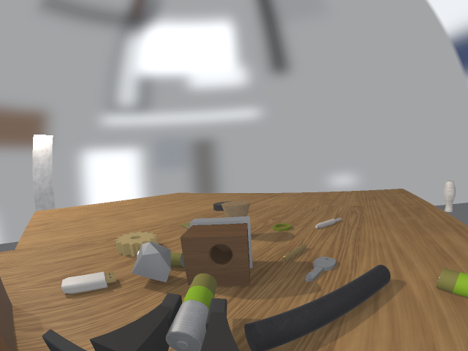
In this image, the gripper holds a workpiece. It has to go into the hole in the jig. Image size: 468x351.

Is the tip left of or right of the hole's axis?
Left
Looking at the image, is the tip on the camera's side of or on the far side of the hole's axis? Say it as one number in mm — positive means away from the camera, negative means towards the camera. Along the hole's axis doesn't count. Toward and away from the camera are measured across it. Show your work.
Tip at (205, 283), hole at (220, 255)
Gap along the axis ≈ 28.0 mm
Pushed straight in, it lands at (212, 263)
Its miss has a component of 9.8 px away from the camera
Scale that way ≈ 1.21 px/mm
Offset = 9.8 / 1.21 = 8.1 mm
So: 8.1
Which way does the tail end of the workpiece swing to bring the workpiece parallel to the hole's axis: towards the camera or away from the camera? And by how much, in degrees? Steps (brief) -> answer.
Tip at (205, 283)
50 mm back along its center line: (183, 343)
If it were straight, that would be at (179, 345)
The difference has a component of 2.5 px towards the camera
At about 1.34 px/mm, that's 2.5 / 1.34 = 1.9 mm
Its tail end leans asin(1.9 / 50) = 2° that way, so its tip points away from the camera
So: 2° away
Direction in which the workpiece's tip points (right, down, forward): [0.04, 0.01, 1.00]
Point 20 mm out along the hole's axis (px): (216, 268)
